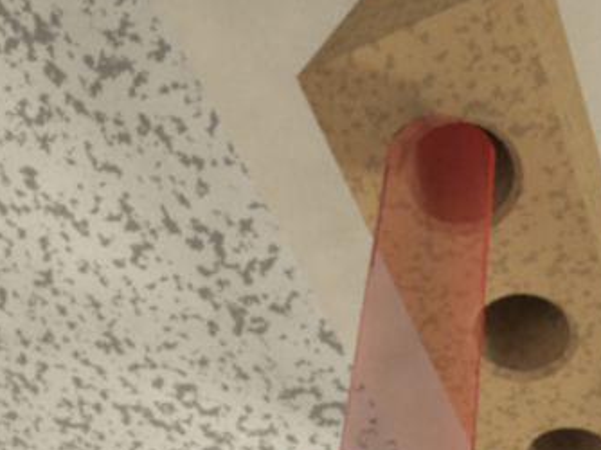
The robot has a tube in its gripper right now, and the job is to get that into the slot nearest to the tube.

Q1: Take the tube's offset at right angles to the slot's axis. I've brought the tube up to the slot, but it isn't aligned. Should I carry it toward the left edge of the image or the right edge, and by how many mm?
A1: The right edge, 3 mm
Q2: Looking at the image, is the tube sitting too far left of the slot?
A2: Yes
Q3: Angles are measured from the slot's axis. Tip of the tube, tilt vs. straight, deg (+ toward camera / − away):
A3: 20°
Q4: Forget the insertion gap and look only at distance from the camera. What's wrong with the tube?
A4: Too close to the camera.
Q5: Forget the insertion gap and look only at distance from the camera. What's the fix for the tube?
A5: Move it away from the camera.
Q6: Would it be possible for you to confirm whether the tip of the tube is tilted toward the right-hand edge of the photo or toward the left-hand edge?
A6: It is tilted toward the left-hand edge.
